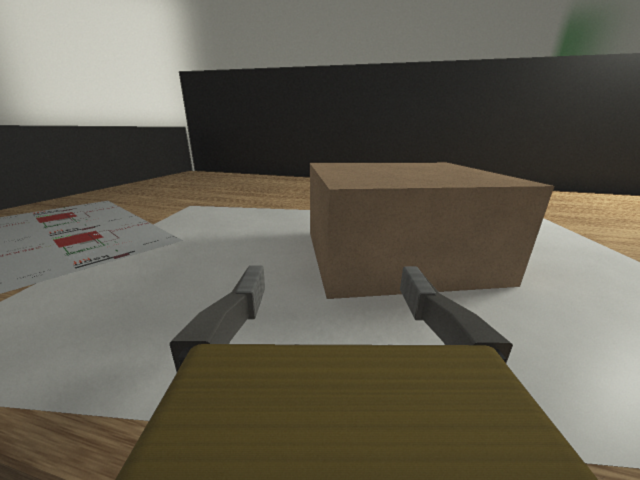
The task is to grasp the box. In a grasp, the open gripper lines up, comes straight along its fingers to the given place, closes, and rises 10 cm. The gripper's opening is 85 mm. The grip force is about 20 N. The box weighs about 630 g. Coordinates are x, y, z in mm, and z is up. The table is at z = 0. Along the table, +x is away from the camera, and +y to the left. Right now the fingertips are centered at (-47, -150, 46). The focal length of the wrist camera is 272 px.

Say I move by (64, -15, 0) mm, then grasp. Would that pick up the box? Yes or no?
No
